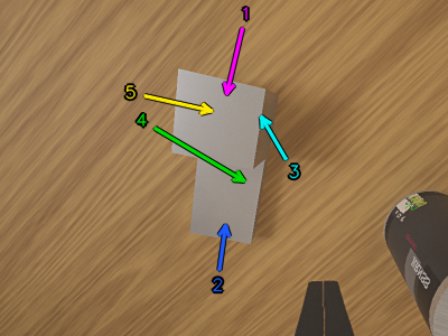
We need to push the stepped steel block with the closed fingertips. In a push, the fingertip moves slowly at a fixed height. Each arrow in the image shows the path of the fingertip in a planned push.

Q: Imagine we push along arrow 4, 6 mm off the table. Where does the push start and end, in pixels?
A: From (155, 128) to (243, 180)

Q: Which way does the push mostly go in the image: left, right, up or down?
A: right

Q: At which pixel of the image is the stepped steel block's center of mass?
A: (230, 143)

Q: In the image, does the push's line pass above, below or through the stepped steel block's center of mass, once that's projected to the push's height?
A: Below it

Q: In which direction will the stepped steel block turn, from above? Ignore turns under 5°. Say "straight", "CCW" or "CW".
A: CCW
